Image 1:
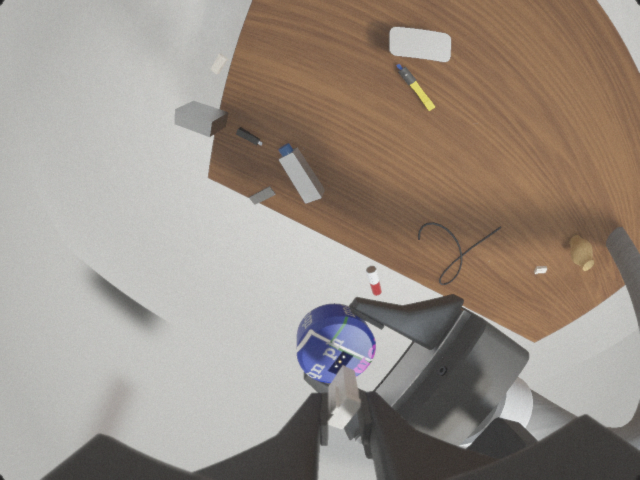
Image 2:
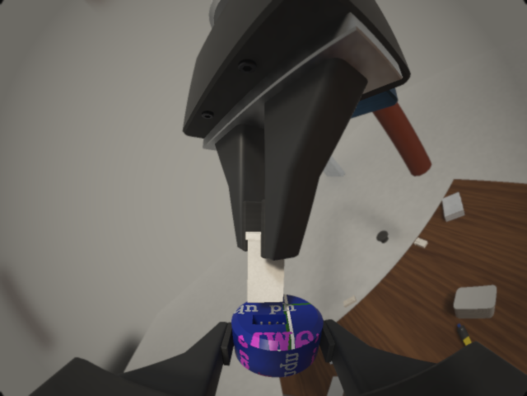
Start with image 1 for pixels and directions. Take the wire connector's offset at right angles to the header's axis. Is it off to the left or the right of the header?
left
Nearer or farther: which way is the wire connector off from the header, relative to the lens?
Farther
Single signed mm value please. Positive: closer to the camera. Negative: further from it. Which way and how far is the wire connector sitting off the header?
-1.2
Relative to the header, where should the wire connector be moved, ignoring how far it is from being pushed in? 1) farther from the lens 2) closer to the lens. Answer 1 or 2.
2
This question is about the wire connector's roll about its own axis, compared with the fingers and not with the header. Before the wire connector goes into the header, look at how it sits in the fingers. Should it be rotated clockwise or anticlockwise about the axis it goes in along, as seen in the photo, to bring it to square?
It should be rotated anticlockwise.
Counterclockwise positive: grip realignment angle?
+28°
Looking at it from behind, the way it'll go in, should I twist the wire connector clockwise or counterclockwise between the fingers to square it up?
counterclockwise
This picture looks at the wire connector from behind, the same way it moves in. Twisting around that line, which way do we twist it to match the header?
Clockwise.
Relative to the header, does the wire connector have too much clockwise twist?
No.
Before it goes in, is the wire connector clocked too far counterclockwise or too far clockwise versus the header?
counterclockwise
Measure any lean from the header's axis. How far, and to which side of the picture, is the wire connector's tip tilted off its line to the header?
5° to the right
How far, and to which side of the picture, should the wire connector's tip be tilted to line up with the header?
5° to the left
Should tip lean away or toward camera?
toward
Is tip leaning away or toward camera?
away
